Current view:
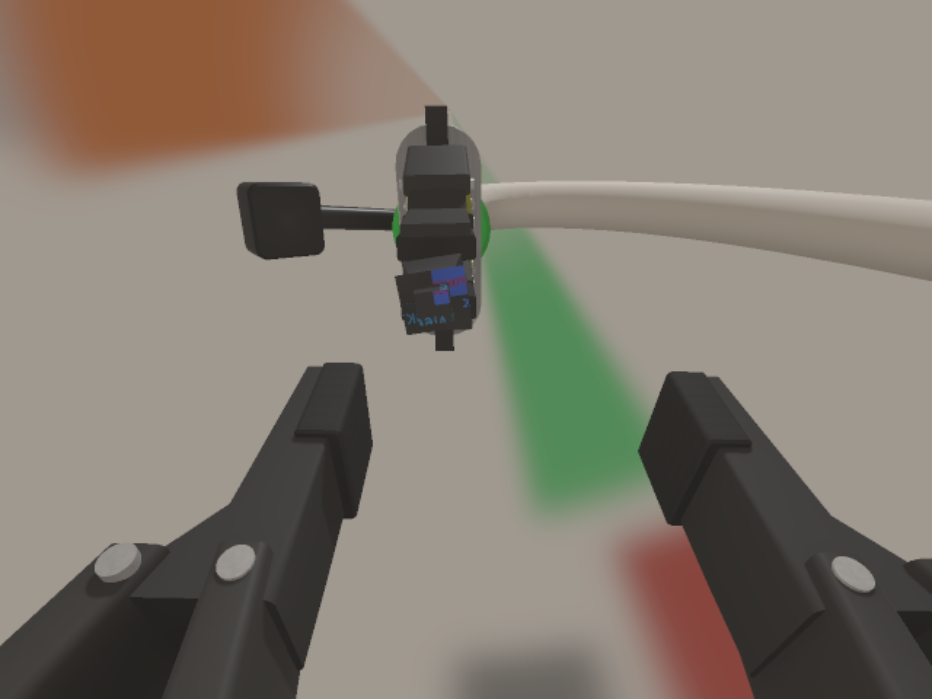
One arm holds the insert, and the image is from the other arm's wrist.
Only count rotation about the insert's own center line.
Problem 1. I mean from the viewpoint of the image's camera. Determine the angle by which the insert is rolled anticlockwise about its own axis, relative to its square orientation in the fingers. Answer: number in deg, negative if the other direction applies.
7
